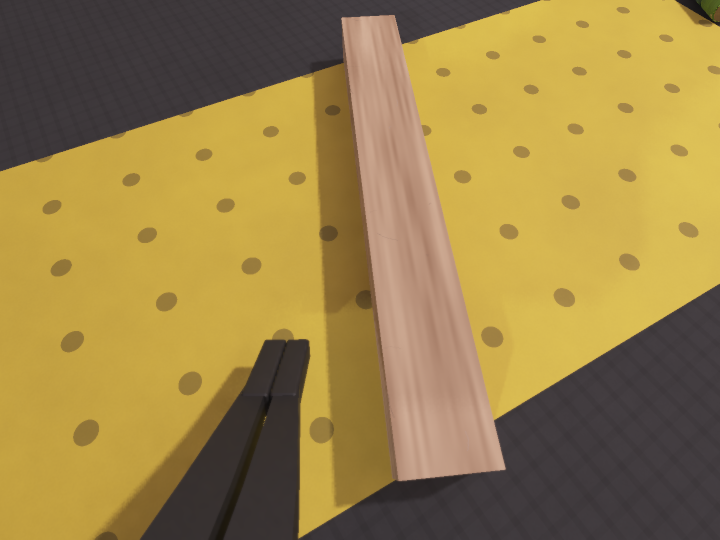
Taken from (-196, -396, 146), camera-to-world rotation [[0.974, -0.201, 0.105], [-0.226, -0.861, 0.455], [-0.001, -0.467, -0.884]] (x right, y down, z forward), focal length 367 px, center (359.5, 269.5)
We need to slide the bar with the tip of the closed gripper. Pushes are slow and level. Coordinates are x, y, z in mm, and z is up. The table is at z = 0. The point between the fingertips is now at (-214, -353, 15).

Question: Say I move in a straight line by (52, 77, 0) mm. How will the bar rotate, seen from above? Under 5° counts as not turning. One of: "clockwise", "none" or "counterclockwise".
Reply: none
